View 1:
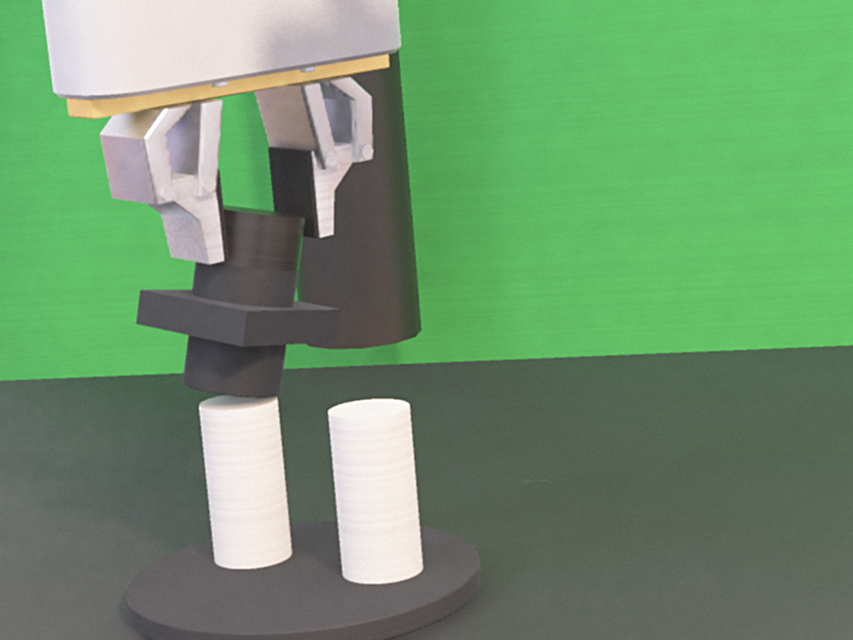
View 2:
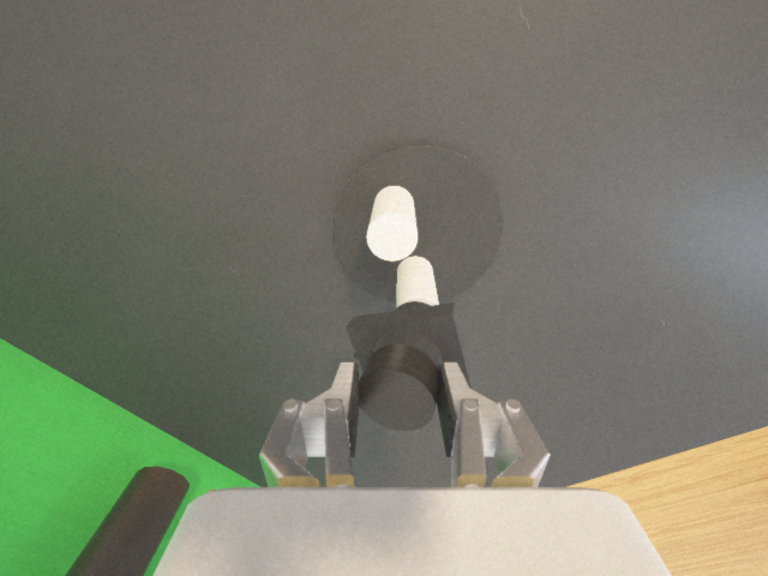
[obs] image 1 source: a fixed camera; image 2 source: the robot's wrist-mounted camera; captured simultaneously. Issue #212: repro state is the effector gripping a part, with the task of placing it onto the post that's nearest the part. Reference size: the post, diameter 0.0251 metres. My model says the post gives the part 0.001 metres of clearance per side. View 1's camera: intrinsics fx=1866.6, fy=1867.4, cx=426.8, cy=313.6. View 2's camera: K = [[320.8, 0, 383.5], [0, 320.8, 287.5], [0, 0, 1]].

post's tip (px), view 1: (238, 401)
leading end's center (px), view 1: (231, 388)
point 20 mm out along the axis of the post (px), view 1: (232, 340)
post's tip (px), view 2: (418, 316)
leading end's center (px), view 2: (417, 325)
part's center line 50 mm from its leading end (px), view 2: (398, 388)
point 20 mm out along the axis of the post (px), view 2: (420, 339)
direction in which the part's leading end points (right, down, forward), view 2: [0.25, -0.44, 0.86]
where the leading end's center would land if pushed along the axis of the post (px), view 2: (417, 321)
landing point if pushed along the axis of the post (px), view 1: (232, 399)
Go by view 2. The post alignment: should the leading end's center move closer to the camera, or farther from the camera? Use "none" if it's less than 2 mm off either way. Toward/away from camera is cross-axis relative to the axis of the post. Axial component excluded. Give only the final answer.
closer
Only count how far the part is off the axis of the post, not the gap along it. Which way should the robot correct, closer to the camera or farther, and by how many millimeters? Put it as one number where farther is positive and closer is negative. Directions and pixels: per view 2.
-3.8 mm
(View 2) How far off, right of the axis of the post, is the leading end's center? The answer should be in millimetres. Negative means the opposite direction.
-0.9
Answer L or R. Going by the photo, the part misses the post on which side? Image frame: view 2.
L
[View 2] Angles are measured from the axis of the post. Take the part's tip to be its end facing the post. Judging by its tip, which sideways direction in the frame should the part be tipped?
Left
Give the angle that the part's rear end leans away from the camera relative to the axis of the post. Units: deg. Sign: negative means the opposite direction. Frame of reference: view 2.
-6.0
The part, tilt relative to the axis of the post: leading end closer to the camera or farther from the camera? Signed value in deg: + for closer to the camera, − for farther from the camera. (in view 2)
-6.0
